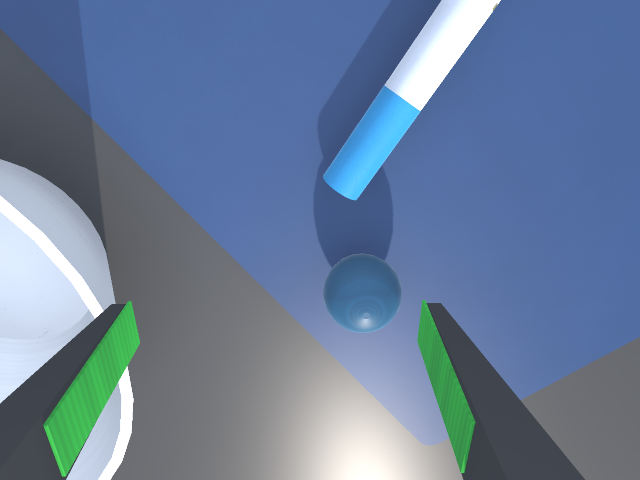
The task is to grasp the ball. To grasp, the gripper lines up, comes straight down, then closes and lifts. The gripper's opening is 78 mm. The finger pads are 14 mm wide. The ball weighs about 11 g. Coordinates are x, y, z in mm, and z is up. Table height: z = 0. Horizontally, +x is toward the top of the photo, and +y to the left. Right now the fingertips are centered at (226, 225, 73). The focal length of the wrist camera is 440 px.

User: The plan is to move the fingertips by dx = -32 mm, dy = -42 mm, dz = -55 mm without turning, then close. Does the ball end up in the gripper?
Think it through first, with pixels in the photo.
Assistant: Open fingertips: (299, 306) and (484, 305)
Their height above the table: 17 mm
Way in: clear.
The fingers overlap it by 15 mm from their tips.
Width at the pads: 32 mm
Once gripped, the pads press on it about 10° from head-on.
Weight: about 11 g
Center of mass: (362, 292), 6 mm horizontally from the middle of where it's gripped
The pads can hold that.
Answer: Yes
